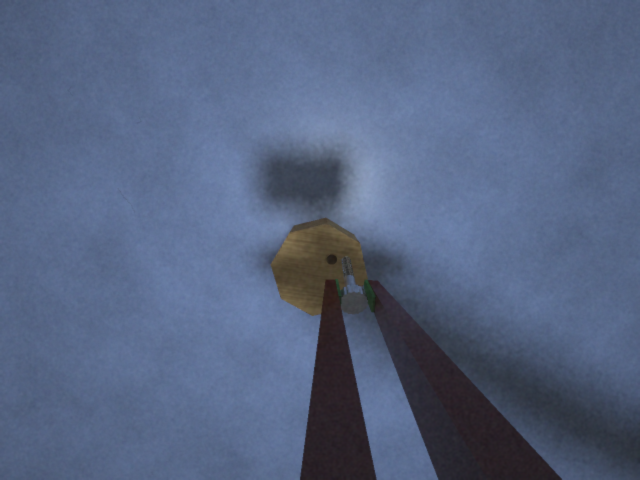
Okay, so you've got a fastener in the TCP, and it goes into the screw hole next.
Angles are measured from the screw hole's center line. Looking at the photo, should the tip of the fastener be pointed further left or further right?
It should be pointed further left.
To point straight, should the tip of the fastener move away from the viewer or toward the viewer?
away
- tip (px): [345, 260]
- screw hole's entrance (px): [331, 260]
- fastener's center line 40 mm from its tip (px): [353, 302]
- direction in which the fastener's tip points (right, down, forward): [0.00, -0.45, 0.89]
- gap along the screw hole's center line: 8 mm
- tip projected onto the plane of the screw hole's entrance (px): [344, 256]
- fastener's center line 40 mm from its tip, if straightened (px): [354, 284]
